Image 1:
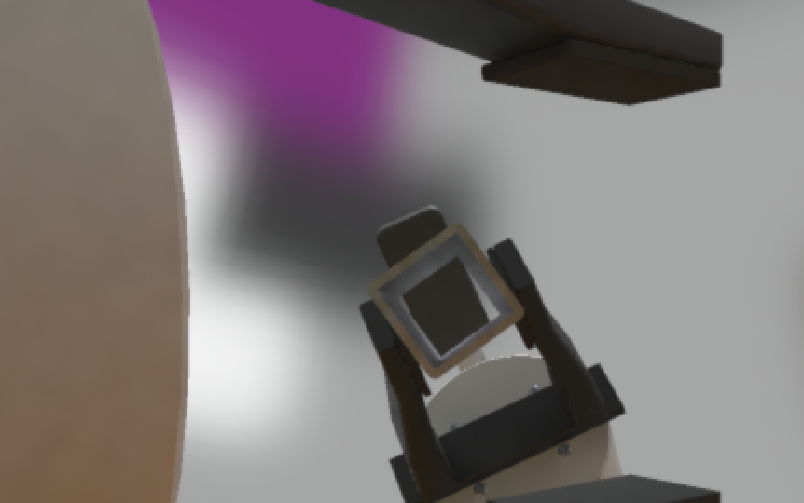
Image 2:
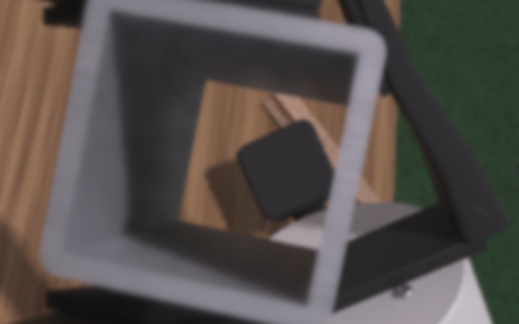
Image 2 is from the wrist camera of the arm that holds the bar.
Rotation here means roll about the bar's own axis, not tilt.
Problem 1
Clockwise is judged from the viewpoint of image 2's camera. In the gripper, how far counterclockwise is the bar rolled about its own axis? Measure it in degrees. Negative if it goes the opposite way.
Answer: -11.5
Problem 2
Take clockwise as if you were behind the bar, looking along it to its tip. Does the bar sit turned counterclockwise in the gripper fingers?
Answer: No
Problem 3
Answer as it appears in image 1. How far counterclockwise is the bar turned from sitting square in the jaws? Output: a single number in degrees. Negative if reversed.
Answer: 11.5
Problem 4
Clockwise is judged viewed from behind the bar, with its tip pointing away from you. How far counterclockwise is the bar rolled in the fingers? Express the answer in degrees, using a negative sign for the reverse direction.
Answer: -11.5
